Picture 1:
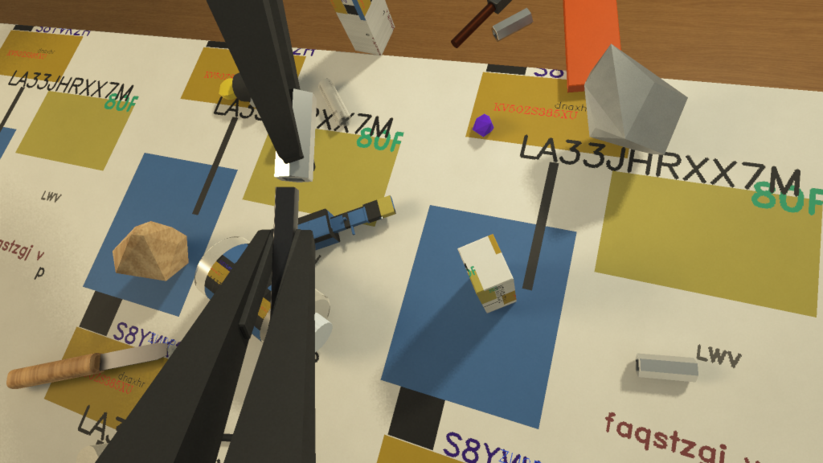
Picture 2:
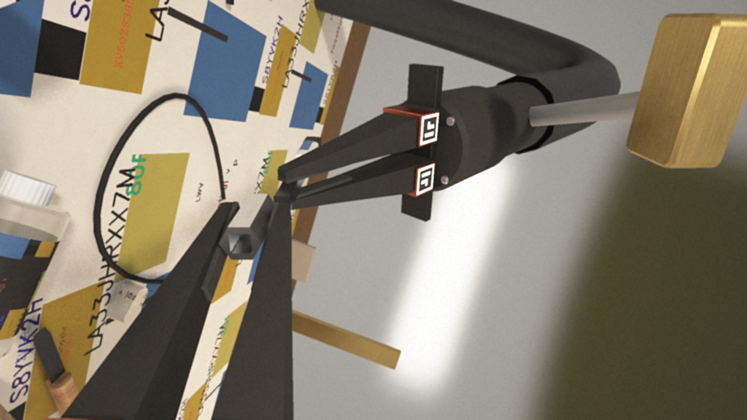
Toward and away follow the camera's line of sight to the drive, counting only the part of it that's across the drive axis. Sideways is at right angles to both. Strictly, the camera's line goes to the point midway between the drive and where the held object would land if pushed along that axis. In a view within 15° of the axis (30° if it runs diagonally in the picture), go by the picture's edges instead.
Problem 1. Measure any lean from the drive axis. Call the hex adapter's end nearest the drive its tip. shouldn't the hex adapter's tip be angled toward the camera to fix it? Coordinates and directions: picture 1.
yes

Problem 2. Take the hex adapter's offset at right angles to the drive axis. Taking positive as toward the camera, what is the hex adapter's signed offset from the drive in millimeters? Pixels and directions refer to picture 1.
-7.0 mm

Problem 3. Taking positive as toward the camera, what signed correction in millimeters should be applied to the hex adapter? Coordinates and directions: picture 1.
+7.0 mm

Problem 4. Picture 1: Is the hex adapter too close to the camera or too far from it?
Too far

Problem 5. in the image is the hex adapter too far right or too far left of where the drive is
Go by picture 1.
too far right

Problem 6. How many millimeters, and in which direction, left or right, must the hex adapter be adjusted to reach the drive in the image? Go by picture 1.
2.0 mm, left
